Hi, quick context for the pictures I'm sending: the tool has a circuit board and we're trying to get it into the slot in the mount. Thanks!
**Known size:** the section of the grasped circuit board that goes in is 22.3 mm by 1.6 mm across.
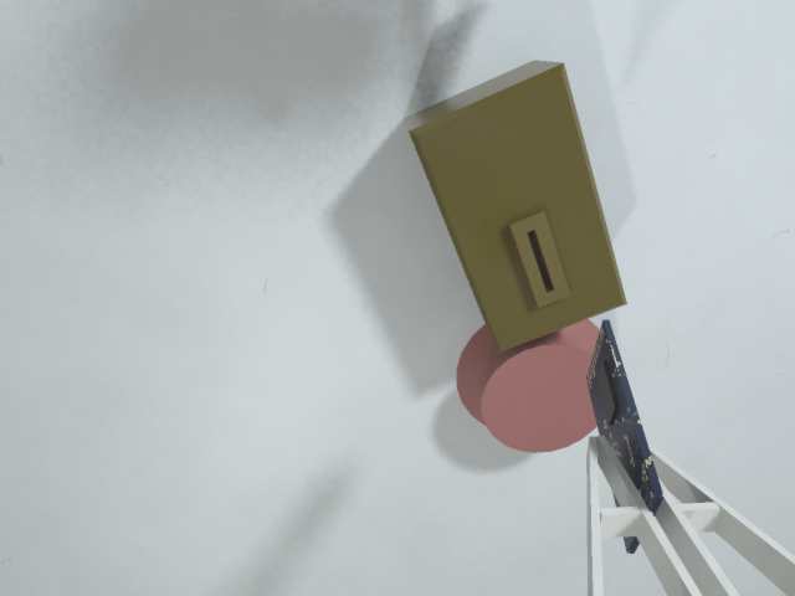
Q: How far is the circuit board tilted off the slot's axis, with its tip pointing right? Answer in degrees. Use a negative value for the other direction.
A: 7
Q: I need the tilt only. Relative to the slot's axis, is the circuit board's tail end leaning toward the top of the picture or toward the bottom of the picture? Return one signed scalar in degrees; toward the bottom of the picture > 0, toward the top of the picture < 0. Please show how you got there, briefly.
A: Tip at (597, 350)
30 mm back along its center line: (622, 446)
If it were straight, that would be at (649, 421)
The difference has a component of 29.6 px toward the bottom of the picture
At about 3.75 px/mm, that's 29.6 / 3.75 = 7.9 mm
Its tail end leans asin(7.9 / 30) = 15° that way, so its tip points toward the top of the picture
Final answer: 15
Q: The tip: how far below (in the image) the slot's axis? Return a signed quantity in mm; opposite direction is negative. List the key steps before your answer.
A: Tip at (597, 350), slot at (541, 262)
Gap along the axis ≈ 43.6 mm
Pushed straight in, it lands at (548, 284)
Its miss has a component of 22.7 px toward the bottom of the picture
Scale that way ≈ 2.79 px/mm
Offset = 22.7 / 2.79 = 8.1 mm
Final answer: 8.1
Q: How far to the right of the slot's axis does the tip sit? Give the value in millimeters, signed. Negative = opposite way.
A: 3.4
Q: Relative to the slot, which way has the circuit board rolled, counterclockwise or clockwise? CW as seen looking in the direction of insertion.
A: clockwise
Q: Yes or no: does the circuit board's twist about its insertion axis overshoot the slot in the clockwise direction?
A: Yes
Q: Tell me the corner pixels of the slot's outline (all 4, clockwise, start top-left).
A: (526, 232), (534, 229), (554, 290), (546, 293)
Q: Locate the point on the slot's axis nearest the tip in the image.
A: (588, 323)
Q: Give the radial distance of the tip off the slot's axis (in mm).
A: 8.8 mm
